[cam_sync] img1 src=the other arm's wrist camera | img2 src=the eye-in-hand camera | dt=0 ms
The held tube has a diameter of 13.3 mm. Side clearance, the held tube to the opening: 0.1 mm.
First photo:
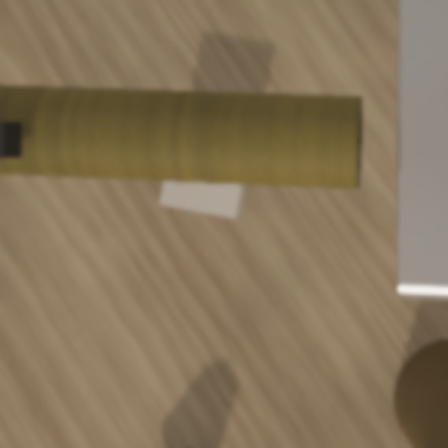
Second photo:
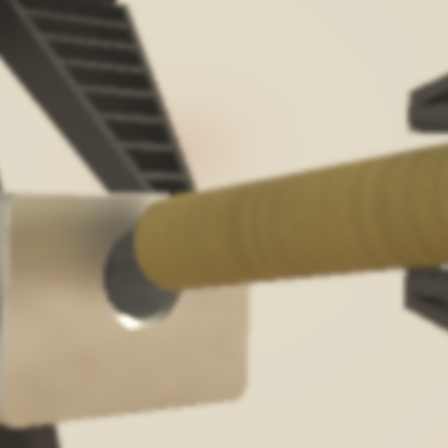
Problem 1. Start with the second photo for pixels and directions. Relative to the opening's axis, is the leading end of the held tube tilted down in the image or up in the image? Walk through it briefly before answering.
Leading end at (173, 243)
30 mm back along its center line: (320, 222)
If it were straight, that would be at (326, 255)
The difference has a component of 32.3 px up in the image
At about 8.19 px/mm, that's 32.3 / 8.19 = 3.9 mm
Its back end leans asin(3.9 / 30) = 7° that way, so its leading end points down in the image
Answer: down
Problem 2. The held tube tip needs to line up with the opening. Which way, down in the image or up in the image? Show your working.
Leading end at (173, 243), opening at (144, 274)
Gap along the axis ≈ 6.3 mm
Pushed straight in, it lands at (145, 241)
Its miss has a component of 33.0 px up in the image
Scale that way ≈ 6.9 px/mm
Offset = 33.0 / 6.9 = 4.8 mm
Answer: down
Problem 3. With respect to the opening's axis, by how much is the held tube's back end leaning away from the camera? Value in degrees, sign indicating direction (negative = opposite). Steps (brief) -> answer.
If it were straight, the held tube would be seen about 39° from end-on
It's seen about 37° from end-on
Its back end leans 39 - 37 = 2° closer to the camera, so its leading end points farther from the camera
Answer: -2
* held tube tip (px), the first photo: (359, 142)
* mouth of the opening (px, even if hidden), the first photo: (408, 142)
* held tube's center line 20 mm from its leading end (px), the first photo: (221, 137)
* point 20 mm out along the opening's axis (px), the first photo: (276, 141)
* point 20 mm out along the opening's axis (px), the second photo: (236, 285)
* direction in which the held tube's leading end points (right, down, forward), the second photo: [-0.62, 0.13, 0.77]
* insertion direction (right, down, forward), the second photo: [-0.65, 0.00, 0.76]
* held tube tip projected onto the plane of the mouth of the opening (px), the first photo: (404, 143)
